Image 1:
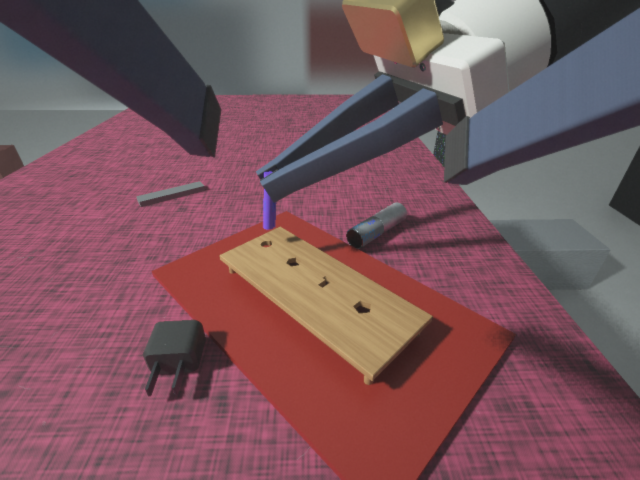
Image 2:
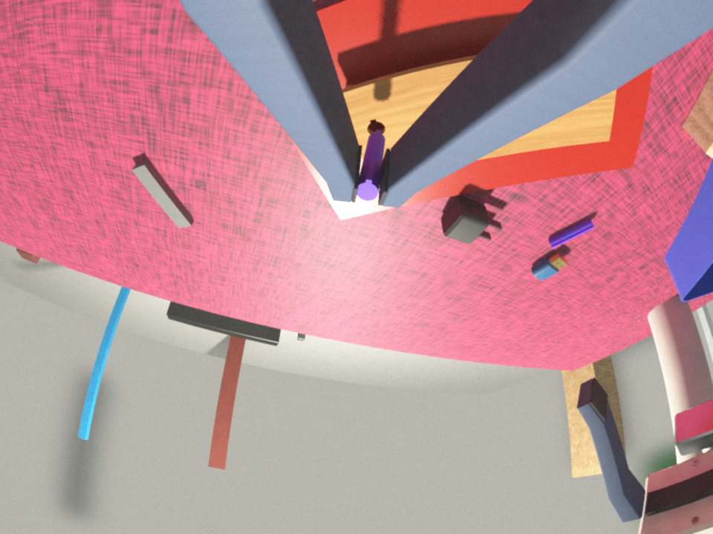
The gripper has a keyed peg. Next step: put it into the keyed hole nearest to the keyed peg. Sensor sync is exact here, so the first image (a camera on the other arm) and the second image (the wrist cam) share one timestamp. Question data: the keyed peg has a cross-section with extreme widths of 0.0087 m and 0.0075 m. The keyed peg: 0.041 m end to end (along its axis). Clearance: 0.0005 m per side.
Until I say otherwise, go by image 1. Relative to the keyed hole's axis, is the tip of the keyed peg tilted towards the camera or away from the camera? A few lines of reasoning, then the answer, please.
Tip at (268,227)
30 mm back along its center line: (269,187)
If it were straight, that would be at (265,189)
The difference has a component of 2.0 px away from the camera
At about 0.63 px/mm, that's 2.0 / 0.63 = 3.2 mm
Its back end leans asin(3.2 / 30) = 6° that way, so its tip points towards the camera
Answer: Towards
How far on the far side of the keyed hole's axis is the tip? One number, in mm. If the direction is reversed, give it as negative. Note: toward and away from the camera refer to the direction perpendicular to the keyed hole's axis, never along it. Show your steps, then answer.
Image 1: tip at (268,227), keyed hole at (266,244)
Image 2: tip at (376,139), keyed hole at (376,129)
Let g be the gap along the axis, d the offset away from image 1's camera, and s the offset to the right in image 1
s ≈ 2.7 mm
In image 1 it looks 11.9 mm out along the axis: 0.83 g + 0.56 d = 11.9
In image 2 it looks 0.2 mm across the axis (right is positive): -0.96 d + 0.27 s = 0.2
Solving: g = 14.0 mm, d = 0.6 mm
Answer: 0.6
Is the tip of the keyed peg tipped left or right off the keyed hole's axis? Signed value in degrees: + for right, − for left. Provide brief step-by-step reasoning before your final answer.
Tip at (268,227)
30 mm back along its center line: (269,187)
If it were straight, that would be at (265,189)
The difference has a component of 4.5 px right
At about 1.47 px/mm, that's 4.5 / 1.47 = 3.1 mm
Its back end leans asin(3.1 / 30) = 6° that way, so its tip points left
Answer: -6
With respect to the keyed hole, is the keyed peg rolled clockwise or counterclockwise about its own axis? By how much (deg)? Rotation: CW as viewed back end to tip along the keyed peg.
Clockwise, 27°
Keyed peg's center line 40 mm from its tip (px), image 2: (367,191)
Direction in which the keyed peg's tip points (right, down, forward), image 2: [0.13, -0.75, 0.65]
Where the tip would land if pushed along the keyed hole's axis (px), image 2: (376,124)
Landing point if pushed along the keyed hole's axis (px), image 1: (270,243)
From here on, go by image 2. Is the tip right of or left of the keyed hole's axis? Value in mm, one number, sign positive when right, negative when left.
0.2
